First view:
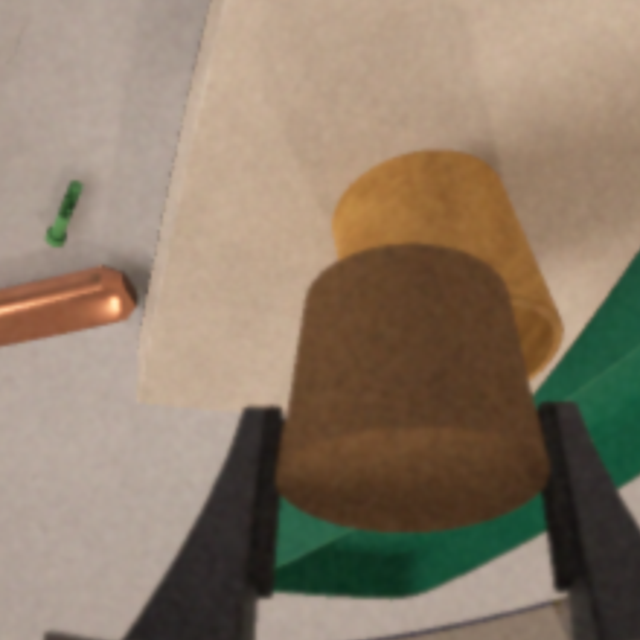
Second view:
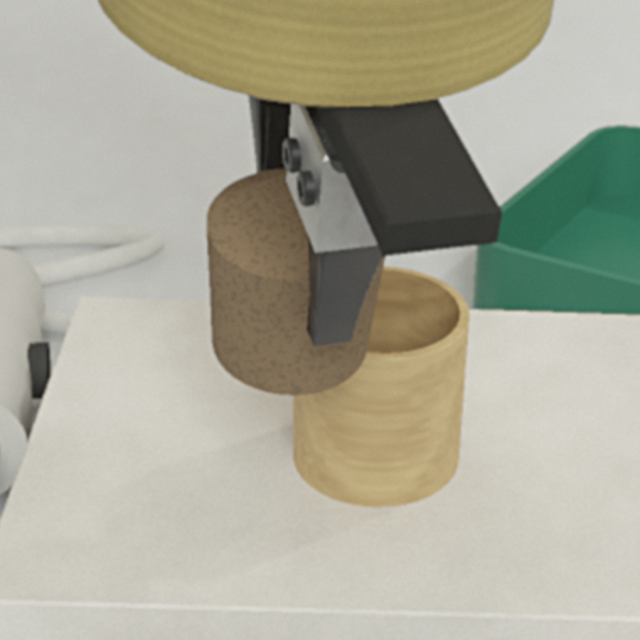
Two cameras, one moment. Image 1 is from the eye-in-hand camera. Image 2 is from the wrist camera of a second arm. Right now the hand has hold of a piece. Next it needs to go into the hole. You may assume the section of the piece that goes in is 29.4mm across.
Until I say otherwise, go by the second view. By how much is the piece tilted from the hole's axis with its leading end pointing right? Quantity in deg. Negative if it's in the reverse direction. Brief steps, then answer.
Leading end at (289, 340)
20 mm back along its center line: (296, 254)
If it were straight, that would be at (290, 243)
The difference has a component of 6.6 px right
At about 5.82 px/mm, that's 6.6 / 5.82 = 1.1 mm
Its rear end leans asin(1.1 / 20) = 3° that way, so its leading end points left
Final answer: -3
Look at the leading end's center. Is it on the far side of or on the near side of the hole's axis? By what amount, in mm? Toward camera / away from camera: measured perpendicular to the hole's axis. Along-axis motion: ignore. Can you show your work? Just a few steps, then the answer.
The second view: leading end at (289, 340), hole at (382, 309)
The first view: leading end at (407, 309), hole at (464, 362)
Let g be the gap along the axis, d the offset away from the second view's camera, and s the offset to the right in the second view
s ≈ -16.9 mm
In the second view it looks -6.2 mm out along the axis: 0.85 g + 0.53 d + 0.02 s = -6.2
In the first view it looks -5.3 mm across the axis (right is positive): 0.87 d - 0.5 s = -5.3
Solving: g = 3.0 mm, d = -15.8 mm
Final answer: near side, 15.8 mm
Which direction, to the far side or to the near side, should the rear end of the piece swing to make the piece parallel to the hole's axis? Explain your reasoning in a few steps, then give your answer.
Leading end at (289, 340)
20 mm back along its center line: (296, 254)
If it were straight, that would be at (290, 243)
The difference has a component of 9.3 px to the near side
At about 2.9 px/mm, that's 9.3 / 2.9 = 3.2 mm
Its rear end leans asin(3.2 / 20) = 9° that way, so its leading end points to the far side
Final answer: far side
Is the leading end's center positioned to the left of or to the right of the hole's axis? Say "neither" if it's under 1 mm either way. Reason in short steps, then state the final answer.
Leading end at (289, 340), hole at (382, 309)
Gap along the axis ≈ 3.0 mm
Pushed straight in, it lands at (289, 354)
Its miss has a component of 91.3 px left
Scale that way ≈ 5.41 px/mm
Offset = 91.3 / 5.41 = 16.9 mm
Final answer: left
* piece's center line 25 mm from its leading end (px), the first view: (412, 473)
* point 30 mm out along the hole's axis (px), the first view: (516, 527)
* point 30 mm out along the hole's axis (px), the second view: (388, 168)
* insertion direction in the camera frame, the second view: [-0.05, 0.88, 0.47]
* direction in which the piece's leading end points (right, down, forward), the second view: [-0.11, 0.79, 0.60]
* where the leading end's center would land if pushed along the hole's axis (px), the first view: (403, 293)
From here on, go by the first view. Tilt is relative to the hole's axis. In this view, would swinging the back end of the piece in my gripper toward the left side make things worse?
Yes
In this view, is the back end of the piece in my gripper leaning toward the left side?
Yes
